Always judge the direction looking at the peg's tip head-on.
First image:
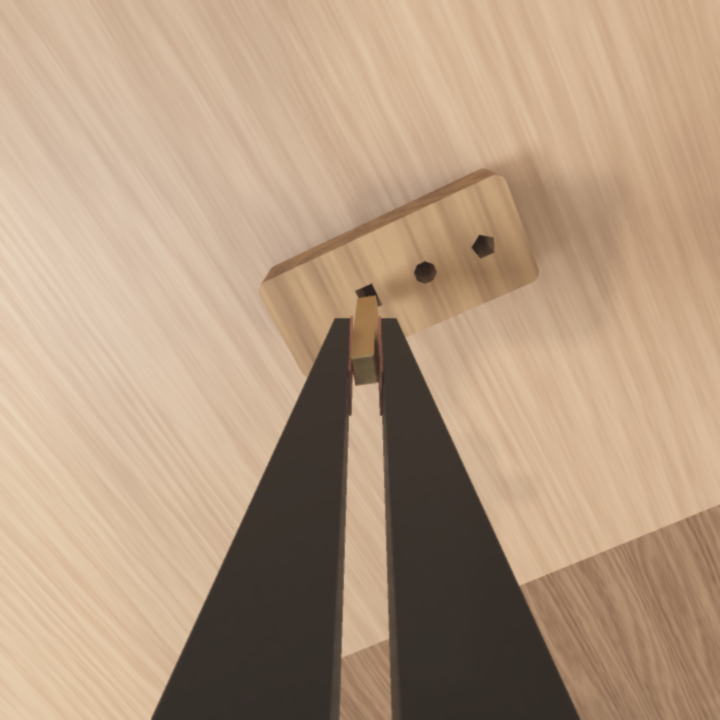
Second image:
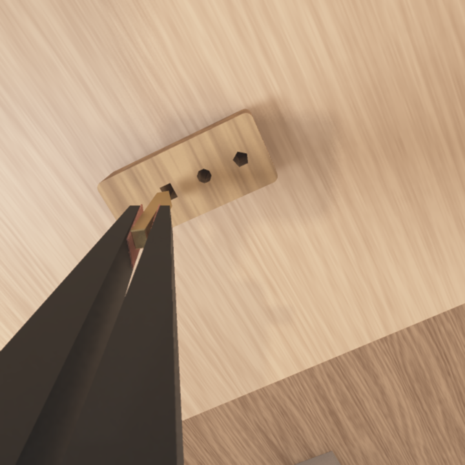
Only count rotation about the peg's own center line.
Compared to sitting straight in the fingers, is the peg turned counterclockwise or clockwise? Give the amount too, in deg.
9° clockwise
